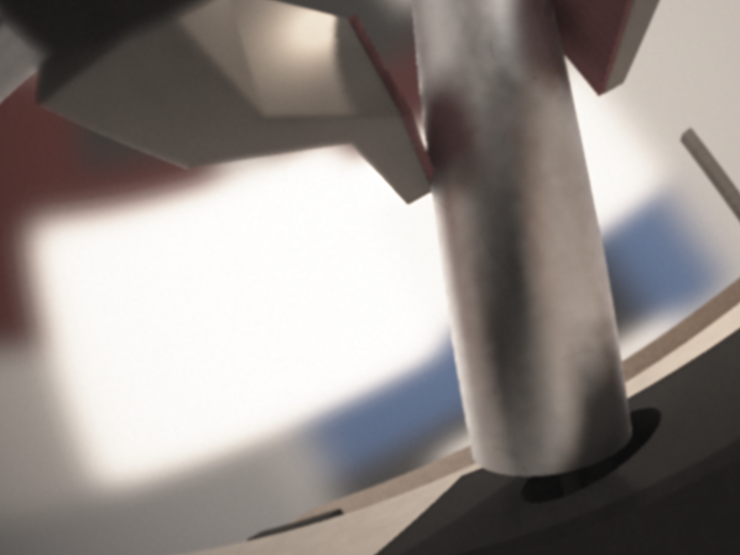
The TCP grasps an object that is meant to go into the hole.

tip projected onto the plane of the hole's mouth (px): x=569, y=466
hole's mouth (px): x=590, y=454
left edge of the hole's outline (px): x=520, y=495

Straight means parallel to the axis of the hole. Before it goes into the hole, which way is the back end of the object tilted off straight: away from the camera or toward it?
The back end is tilted 9° toward the camera.

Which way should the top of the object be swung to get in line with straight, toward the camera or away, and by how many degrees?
Away from the camera, 9°
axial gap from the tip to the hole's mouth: 5.7 mm
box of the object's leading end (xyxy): [472, 415, 631, 475]
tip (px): x=551, y=442
